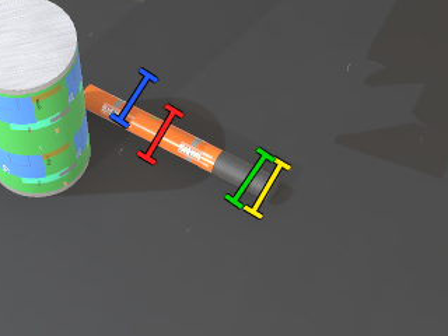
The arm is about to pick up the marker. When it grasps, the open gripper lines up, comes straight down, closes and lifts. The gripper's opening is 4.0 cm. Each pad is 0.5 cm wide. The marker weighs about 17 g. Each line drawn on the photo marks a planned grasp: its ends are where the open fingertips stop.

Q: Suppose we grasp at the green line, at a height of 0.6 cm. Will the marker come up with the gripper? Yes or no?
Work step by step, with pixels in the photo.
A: Open fingertips: (233, 201) and (265, 154)
Way in: clear.
The fingers overlap it by 1.0 cm from their tips.
Width at the pads: 1.6 cm
Once gripped, the pads press on it head-on.
Weight: about 17 g
Center of mass: (178, 141), 5.2 cm horizontally from the middle of where it's gripped
The pads can hold that.
Answer: Yes
